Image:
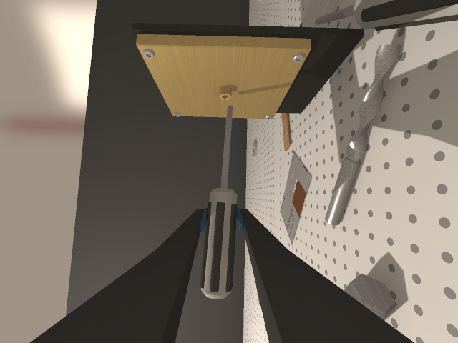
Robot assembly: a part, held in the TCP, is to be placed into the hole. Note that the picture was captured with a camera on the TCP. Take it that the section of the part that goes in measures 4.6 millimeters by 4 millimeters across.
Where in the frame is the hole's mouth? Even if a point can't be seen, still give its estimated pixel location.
(225, 97)
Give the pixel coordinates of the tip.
(230, 106)
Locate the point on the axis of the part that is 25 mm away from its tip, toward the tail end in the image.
(227, 136)
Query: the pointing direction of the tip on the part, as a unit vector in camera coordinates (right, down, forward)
[0.08, -0.97, 0.23]
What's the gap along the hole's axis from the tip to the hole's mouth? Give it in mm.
4.2 mm
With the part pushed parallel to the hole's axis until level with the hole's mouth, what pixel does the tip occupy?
(230, 101)
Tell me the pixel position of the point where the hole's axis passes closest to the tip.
(225, 102)
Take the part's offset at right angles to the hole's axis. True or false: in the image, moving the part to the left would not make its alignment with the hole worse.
True
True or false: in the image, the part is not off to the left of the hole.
True
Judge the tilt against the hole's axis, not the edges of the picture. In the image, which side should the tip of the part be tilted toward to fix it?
Left
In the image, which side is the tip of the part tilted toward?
Right
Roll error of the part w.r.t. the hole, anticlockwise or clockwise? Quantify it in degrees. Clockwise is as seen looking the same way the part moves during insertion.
Hard to tell from this view: somewhere between 31° clockwise and 37° anticlockwise. I'd look again from closer, or from another side.
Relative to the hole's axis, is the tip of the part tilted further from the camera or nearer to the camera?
Further
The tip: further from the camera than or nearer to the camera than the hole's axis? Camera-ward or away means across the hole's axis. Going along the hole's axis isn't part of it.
Further
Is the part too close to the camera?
No.
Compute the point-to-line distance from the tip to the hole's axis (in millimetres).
7.3
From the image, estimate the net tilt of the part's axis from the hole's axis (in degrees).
4
